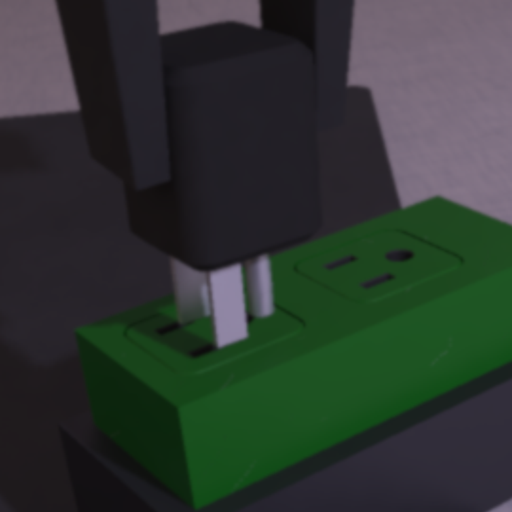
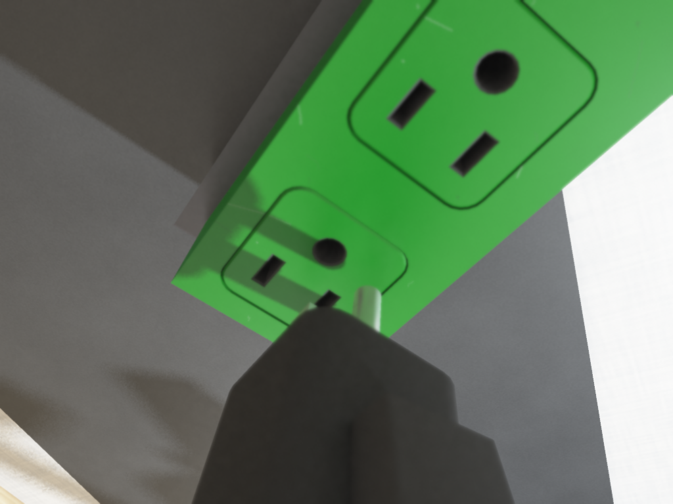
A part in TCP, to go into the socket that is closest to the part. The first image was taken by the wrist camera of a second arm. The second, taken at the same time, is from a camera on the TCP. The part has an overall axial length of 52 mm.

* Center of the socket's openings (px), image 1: (213, 328)
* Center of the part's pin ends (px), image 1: (235, 322)
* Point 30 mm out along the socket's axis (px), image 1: (192, 183)
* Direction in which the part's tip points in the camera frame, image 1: [0.05, 0.87, 0.50]
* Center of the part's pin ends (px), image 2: (348, 313)
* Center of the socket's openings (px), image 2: (311, 272)
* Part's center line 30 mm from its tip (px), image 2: (331, 454)
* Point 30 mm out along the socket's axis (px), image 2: (279, 400)
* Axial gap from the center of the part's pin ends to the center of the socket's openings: 5 mm
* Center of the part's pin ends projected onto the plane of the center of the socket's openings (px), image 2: (350, 297)
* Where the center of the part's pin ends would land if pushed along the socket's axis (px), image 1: (238, 344)
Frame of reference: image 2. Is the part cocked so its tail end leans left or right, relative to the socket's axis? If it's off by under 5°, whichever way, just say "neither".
neither
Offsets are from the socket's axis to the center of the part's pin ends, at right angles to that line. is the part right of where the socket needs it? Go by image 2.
yes
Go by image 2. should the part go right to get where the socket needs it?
no
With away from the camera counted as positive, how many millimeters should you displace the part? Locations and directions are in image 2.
-4 mm
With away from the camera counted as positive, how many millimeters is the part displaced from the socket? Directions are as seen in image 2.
4 mm
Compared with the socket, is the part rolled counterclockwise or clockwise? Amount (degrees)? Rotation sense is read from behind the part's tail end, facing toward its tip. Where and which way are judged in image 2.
0°
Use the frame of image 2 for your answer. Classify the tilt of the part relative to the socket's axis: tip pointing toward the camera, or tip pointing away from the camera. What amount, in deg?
Away, 2°
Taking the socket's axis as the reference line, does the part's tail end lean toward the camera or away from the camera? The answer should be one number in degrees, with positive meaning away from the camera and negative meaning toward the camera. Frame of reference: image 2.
-2
